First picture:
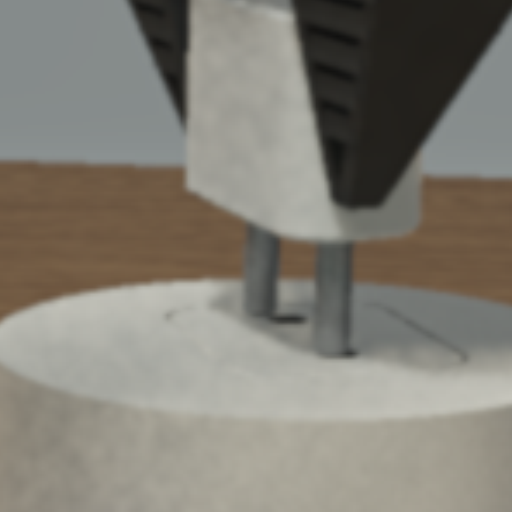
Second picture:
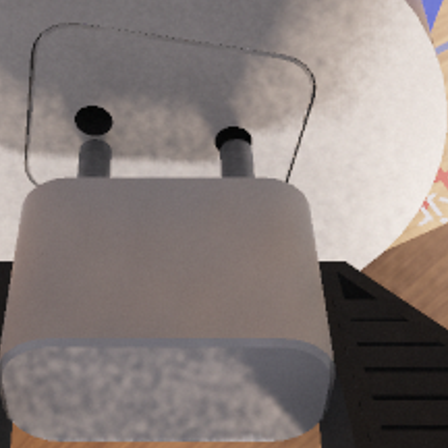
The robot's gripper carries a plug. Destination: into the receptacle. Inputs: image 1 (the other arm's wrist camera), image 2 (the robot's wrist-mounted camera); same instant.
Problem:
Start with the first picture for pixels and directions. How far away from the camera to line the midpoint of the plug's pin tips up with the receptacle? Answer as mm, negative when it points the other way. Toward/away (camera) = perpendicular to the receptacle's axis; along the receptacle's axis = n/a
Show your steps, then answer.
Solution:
The first picture: tip at [294, 332], receptacle at [312, 336]
The second picture: tip at [165, 149], receptacle at [163, 131]
Let g be the gap along the axis, d the offset away from the first picture's camera, and s the offset to the right in the first picture
s ≈ -2.1 mm
In the first picture it looks 0.3 mm out along the axis: 0.98 g + 0.22 d = 0.3
In the second picture it looks 0.5 mm across the axis (right is positive): -0.92 d + 0.4 s = 0.5
Solving: g = 0.6 mm, d = -1.5 mm
So: 1.5
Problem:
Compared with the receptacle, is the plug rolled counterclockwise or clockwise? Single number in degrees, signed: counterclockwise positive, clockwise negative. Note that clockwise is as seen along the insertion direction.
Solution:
8
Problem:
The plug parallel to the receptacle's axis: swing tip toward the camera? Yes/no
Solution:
Yes
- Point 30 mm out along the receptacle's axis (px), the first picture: [319, 88]
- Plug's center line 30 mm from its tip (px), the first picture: [303, 85]
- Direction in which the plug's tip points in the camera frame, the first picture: [-0.04, 0.99, 0.16]
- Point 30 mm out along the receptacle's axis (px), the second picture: [150, 298]
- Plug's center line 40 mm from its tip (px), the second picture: [165, 394]
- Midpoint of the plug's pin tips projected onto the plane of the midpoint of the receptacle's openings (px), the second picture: [166, 146]
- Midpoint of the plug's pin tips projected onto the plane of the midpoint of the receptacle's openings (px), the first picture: [294, 338]
